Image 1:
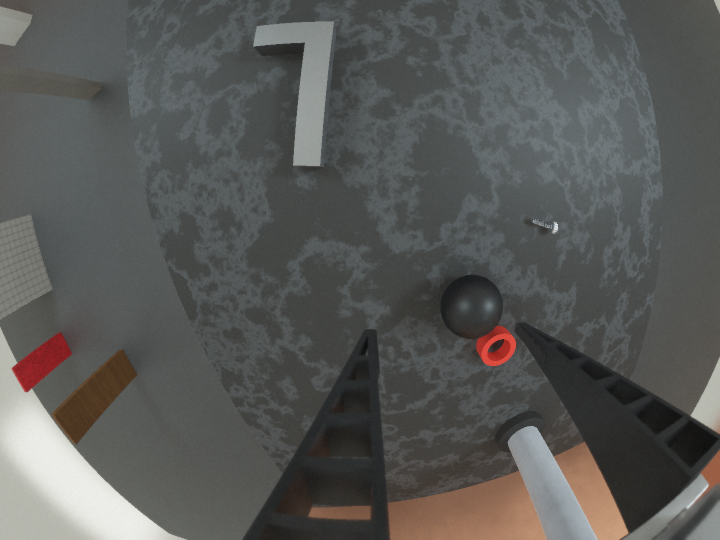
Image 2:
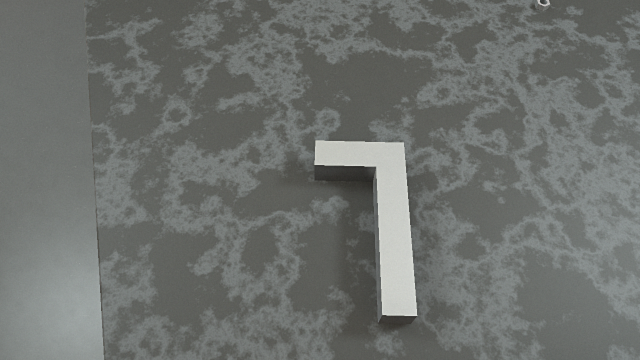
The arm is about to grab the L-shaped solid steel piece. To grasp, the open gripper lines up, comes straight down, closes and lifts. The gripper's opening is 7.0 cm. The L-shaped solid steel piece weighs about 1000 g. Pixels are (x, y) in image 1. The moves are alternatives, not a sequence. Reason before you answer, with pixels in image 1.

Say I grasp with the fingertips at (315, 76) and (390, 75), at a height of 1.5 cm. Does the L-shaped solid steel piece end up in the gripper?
Way in: a finger hits the L-shaped solid steel piece at (312, 75).
Answer: No

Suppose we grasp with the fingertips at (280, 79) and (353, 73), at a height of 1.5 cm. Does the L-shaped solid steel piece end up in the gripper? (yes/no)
Way in: clear.
The fingers overlap it by 1.1 cm from their tips.
Width at the pads: 2.4 cm
Once gripped, the pads press on it about 5° from head-on.
Weight: about 1000 g
Center of mass: (306, 77), 1.0 cm horizontally from the middle of where it's gripped
The pads can hold that.
Answer: yes
